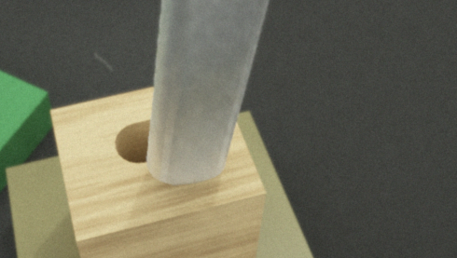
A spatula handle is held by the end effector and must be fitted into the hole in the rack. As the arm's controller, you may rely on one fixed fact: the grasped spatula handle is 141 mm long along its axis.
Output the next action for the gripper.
Tilt the spatula handle's rear end 6° to the left, pivoting on its leading end. Turn it 5° anticlockwise, as seen from its rear end. Shift the spatula handle 5.3 mm to the left and 8.1 mm further from the camera. Then slide it straight in.

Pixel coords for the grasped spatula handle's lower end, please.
(184, 172)

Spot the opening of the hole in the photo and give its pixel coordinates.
(154, 138)

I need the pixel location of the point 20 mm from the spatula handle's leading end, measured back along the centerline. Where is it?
(195, 108)

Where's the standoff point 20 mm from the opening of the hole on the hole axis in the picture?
(149, 71)

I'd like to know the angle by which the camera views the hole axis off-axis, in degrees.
35°

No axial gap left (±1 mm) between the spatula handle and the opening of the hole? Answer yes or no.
yes

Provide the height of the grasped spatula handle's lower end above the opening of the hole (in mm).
0.6 mm

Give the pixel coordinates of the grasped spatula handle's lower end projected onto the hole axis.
(154, 137)

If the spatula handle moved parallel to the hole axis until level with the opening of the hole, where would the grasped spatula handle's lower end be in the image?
(184, 173)

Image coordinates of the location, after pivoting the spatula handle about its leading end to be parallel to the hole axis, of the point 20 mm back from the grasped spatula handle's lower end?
(183, 106)
